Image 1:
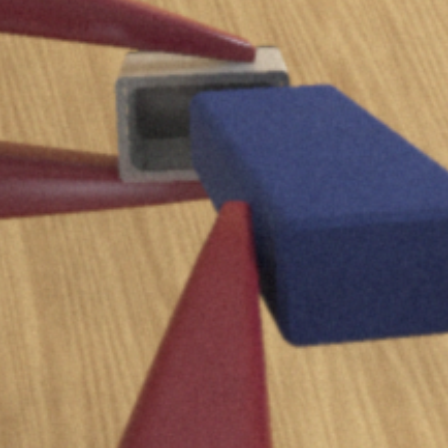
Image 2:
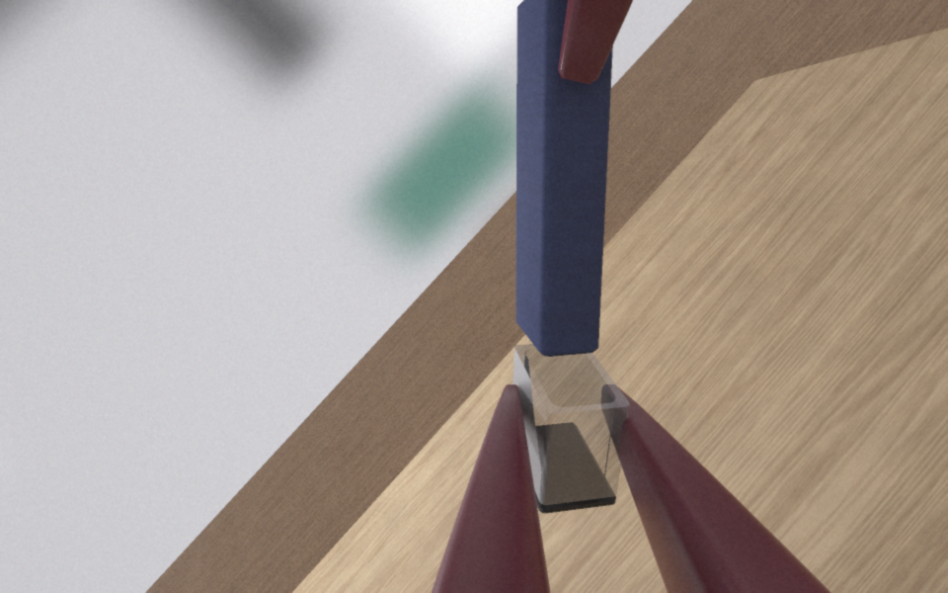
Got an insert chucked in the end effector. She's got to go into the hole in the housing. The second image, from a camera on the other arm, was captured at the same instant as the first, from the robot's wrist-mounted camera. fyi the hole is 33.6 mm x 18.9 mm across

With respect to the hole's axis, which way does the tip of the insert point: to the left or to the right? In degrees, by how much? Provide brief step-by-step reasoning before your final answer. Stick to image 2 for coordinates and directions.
Tip at (554, 336)
50 mm back along its center line: (558, 174)
If it were straight, that would be at (566, 178)
The difference has a component of 9.0 px to the left
At about 3.55 px/mm, that's 9.0 / 3.55 = 2.5 mm
Its tail end leans asin(2.5 / 50) = 3° that way, so its tip points to the right
Answer: 3 deg right
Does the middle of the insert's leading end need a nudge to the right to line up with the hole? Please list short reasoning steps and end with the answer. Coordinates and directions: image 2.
Tip at (554, 336), hole at (567, 373)
Gap along the axis ≈ 5.2 mm
Pushed straight in, it lands at (553, 351)
Its miss has a component of 15.9 px to the left
Scale that way ≈ 3.29 px/mm
Offset = 15.9 / 3.29 = 4.8 mm
Answer: yes
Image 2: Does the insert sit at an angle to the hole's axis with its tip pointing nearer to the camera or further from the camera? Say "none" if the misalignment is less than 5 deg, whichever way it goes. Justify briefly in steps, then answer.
Tip at (554, 336)
50 mm back along its center line: (558, 174)
If it were straight, that would be at (566, 178)
The difference has a component of 4.7 px further from the camera
At about 0.77 px/mm, that's 4.7 / 0.77 = 6.1 mm
Its tail end leans asin(6.1 / 50) = 7° that way, so its tip points nearer to the camera
Answer: nearer
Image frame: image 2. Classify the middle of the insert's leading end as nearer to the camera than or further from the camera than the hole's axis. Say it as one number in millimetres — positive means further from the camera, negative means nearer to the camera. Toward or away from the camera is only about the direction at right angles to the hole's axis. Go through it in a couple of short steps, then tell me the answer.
Image 2: tip at (554, 336), hole at (567, 373)
Image 1: tip at (265, 128), hole at (204, 127)
Let g be the gap along the axis, d the offset away from image 2's camera, and s the offset to the right in image 2
s ≈ -4.8 mm
In image 2 it looks 10.8 mm out along the axis: 0.86 g + 0.51 d + 0.01 s = 10.8
In image 1 it looks 13.2 mm across the axis (right is positive): 0.95 d - 0.32 s = 13.2
Solving: g = 5.3 mm, d = 12.3 mm
Answer: 12.3
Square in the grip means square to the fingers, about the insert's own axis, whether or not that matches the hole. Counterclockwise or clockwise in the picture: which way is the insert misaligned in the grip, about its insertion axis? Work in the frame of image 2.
counterclockwise
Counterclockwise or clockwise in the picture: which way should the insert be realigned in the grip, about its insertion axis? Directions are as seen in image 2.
clockwise
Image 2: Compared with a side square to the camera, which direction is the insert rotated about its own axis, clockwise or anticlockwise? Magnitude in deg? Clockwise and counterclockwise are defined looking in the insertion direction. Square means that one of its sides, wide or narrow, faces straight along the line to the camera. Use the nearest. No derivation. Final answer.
18 deg anticlockwise
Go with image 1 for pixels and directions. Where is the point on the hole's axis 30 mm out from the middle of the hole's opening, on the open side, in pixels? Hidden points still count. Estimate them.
(204, 160)
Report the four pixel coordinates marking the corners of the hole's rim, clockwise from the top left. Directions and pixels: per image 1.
(125, 87), (278, 81), (281, 165), (130, 172)
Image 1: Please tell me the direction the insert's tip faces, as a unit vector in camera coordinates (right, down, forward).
[-0.12, -0.12, 0.99]
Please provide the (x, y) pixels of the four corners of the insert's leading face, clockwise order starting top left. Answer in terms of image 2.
(518, 323), (563, 319), (596, 352), (544, 357)
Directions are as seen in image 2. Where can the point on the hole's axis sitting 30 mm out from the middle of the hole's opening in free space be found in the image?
(575, 279)
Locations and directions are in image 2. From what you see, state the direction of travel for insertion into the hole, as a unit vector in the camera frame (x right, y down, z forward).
[-0.01, 0.91, 0.41]
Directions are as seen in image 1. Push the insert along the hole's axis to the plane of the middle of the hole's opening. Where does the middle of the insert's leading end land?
(264, 123)
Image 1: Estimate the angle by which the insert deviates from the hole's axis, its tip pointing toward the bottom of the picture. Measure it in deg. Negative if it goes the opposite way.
1
